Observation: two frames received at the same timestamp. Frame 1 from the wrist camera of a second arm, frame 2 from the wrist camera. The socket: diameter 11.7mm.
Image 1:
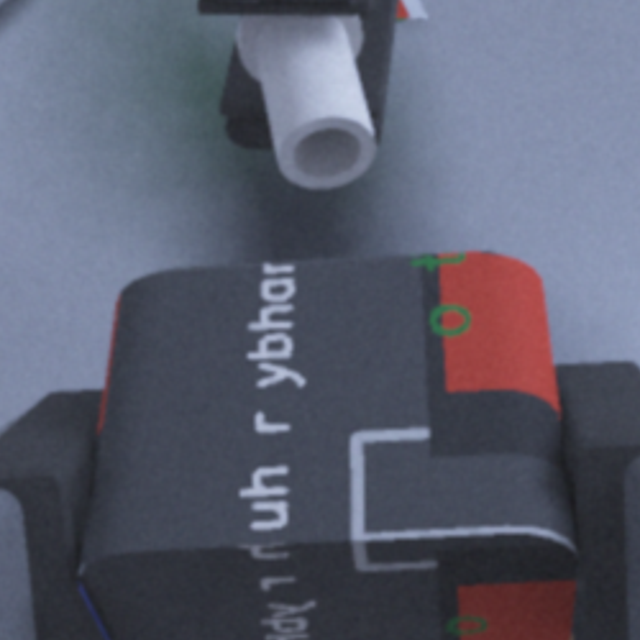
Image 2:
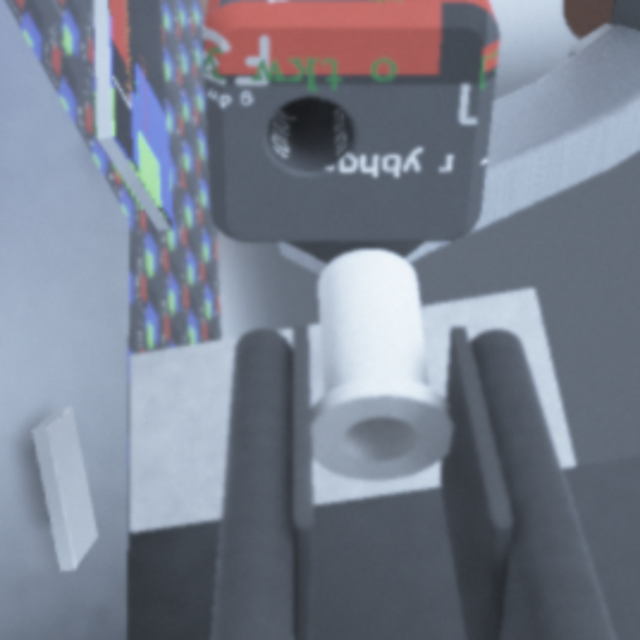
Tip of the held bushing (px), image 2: (367, 284)
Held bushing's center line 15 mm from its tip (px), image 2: (376, 390)
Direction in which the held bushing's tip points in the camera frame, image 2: [-0.01, -0.67, 0.74]
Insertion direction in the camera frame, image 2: [-0.01, -0.54, 0.84]
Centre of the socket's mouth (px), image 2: (310, 137)
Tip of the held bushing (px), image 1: (327, 153)
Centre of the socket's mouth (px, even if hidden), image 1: (350, 401)
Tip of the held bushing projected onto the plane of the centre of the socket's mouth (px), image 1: (325, 367)
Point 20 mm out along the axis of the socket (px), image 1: (350, 251)

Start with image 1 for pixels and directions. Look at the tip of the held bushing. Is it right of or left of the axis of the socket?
Left

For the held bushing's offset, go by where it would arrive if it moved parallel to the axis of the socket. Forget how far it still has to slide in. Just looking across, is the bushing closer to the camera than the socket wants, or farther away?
closer

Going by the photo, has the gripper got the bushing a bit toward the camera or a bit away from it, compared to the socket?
A bit toward the camera, 5.8 mm.
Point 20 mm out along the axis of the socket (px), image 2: (313, 222)

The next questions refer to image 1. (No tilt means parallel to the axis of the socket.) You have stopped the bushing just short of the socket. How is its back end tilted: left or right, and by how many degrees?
Left, 10°
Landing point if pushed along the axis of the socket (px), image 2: (354, 149)
